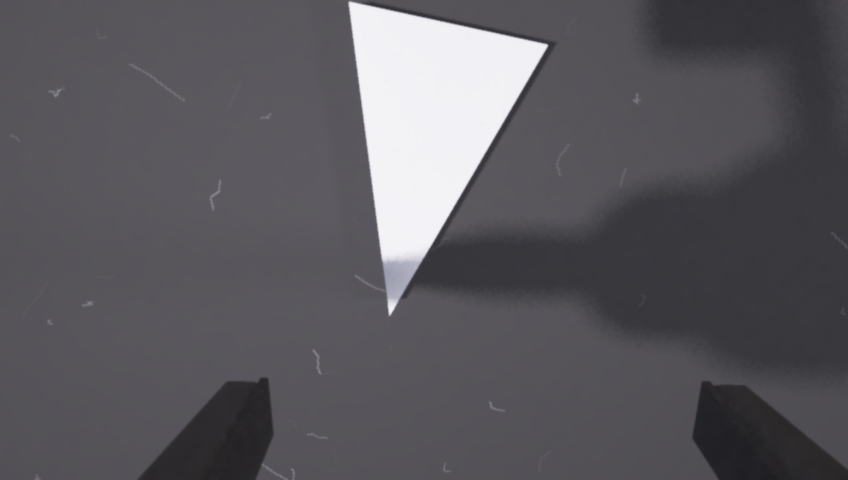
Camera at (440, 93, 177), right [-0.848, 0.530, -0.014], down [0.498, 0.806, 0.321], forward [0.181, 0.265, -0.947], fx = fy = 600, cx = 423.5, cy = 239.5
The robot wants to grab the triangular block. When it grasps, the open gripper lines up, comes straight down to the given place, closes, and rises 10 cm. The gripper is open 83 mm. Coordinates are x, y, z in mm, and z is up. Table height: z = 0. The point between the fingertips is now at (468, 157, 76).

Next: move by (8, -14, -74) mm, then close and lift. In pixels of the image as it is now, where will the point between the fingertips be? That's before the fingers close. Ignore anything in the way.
(418, 245)

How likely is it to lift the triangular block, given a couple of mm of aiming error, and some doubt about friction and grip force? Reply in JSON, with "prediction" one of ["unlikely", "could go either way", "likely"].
{"prediction": "likely"}

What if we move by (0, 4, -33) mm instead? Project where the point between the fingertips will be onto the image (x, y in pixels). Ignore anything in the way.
(481, 342)
